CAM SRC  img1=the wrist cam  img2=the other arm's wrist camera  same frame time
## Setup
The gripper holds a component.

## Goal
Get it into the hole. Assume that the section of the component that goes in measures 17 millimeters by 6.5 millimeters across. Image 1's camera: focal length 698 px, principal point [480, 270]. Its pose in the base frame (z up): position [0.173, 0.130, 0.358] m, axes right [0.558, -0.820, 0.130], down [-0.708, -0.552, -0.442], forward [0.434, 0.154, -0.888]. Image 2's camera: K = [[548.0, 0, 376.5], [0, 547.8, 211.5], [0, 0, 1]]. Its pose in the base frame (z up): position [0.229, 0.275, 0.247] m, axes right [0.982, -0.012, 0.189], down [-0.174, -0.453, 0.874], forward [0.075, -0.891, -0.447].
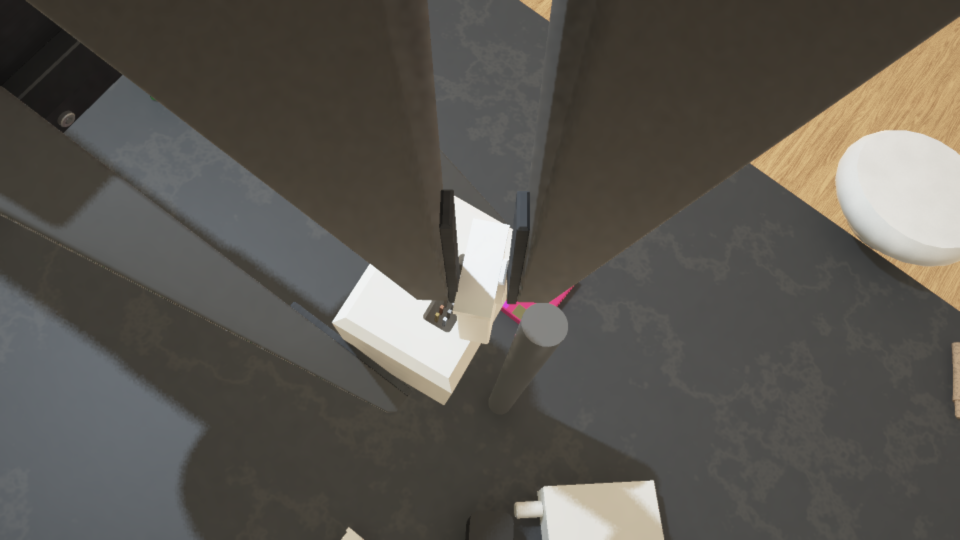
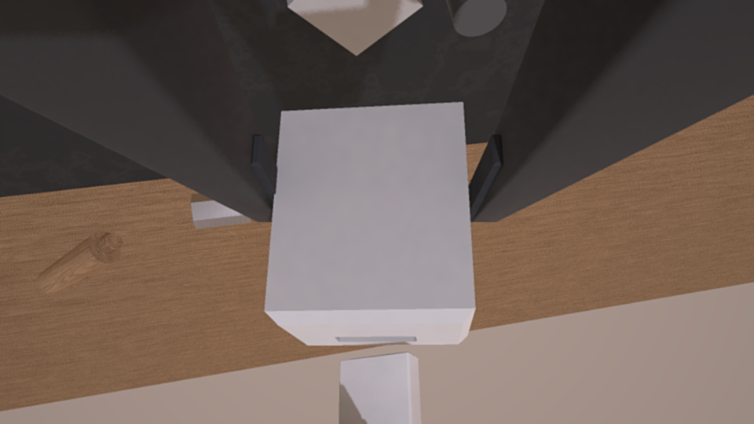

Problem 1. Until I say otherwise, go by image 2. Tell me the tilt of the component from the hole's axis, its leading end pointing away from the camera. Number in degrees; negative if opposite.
7
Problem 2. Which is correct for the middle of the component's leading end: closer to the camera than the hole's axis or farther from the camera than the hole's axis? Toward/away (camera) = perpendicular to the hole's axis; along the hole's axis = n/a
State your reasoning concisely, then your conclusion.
Image 2: leading end at [378, 358], hole at [376, 339]
Image 1: leading end at [481, 304], hole at [455, 292]
Let g be the gap along the axis, d the offset away from image 2's camera, and s the offset to the right in image 2
s ≈ 0.6 mm
In image 2 it looks 4.3 mm out along the axis: 0.99 g + 0.16 d = 4.3
In image 1 it looks 6.1 mm across the axis (right is positive): 0.92 d + 0.39 s = 6.1
Solving: g = 3.3 mm, d = 6.4 mm
Final answer: Farther
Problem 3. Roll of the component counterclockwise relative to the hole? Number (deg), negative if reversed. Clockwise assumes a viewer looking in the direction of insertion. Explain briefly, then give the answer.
Across its leading end, its midline runs from [345, 363] to [413, 354]
Matched to the hole, that would run from [341, 360] to [416, 357]
So it's rolled about 18° counterclockwise
Final answer: 18
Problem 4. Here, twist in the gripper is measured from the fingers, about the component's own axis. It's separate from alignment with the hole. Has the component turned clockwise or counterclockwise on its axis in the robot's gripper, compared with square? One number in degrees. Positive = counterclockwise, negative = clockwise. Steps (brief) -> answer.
Across its leading end, its midline runs from [345, 363] to [413, 354]
Square in the fingers, that would run from [348, 364] to [410, 352]
So it's rolled about 10° clockwise
Final answer: -10
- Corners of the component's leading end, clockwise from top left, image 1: [474, 265], [503, 271], [488, 344], [458, 338]
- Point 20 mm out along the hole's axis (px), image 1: [460, 270]
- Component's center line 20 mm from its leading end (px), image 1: [481, 274]
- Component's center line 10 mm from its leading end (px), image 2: [379, 404]
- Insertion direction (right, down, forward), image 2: [0.01, -0.93, 0.38]
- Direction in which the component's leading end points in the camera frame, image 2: [-0.01, -0.87, 0.48]
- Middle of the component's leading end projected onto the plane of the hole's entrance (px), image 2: [378, 343]
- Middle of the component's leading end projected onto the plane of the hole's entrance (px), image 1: [479, 307]
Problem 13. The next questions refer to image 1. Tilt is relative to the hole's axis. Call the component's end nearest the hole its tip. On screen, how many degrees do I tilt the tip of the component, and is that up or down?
5°, up
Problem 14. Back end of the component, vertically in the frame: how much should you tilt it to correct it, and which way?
5°, down
